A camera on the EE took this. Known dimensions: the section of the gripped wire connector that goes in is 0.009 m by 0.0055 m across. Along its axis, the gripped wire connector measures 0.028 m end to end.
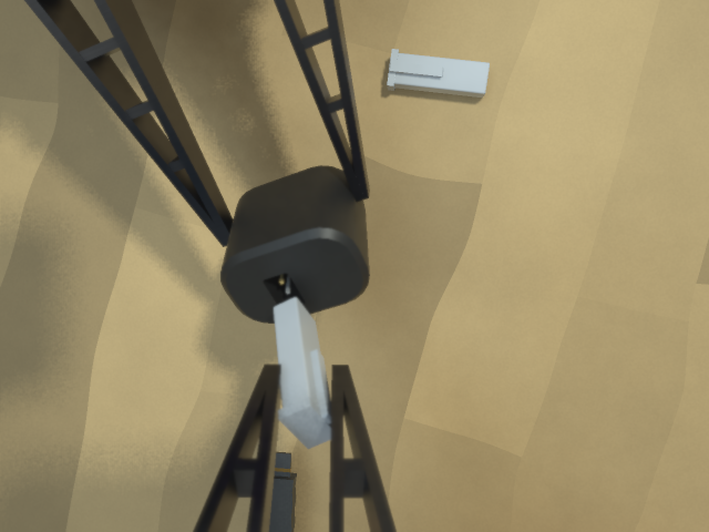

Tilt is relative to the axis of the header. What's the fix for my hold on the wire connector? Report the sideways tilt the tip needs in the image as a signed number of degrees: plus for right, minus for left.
8°
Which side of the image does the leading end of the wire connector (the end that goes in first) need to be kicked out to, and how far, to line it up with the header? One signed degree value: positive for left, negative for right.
-8°
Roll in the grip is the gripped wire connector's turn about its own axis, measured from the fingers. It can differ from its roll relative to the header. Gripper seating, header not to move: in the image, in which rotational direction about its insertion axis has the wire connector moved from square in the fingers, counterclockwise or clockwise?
Counterclockwise
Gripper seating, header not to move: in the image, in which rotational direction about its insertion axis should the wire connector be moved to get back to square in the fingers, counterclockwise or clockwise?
Clockwise
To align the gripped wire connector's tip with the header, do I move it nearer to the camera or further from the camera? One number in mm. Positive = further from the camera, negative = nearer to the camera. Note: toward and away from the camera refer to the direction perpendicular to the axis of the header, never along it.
-3
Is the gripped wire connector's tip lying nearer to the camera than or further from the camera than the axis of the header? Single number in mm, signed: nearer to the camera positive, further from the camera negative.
-3
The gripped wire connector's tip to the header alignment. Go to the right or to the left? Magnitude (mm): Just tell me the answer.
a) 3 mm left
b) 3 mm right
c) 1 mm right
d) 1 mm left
a
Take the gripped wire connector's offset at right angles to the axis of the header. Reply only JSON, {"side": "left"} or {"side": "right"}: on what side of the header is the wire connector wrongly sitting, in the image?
{"side": "right"}
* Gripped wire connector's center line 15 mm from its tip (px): (301, 369)
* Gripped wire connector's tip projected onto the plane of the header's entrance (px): (295, 303)
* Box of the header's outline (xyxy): [261, 272, 306, 311]
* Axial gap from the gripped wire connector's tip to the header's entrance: 4 mm
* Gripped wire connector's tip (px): (294, 314)
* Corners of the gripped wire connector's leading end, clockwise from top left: (272, 306), (295, 295), (316, 322), (293, 332)
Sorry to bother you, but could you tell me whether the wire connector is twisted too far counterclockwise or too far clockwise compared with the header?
Counterclockwise
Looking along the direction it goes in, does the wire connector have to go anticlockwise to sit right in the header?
No
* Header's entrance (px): (284, 292)
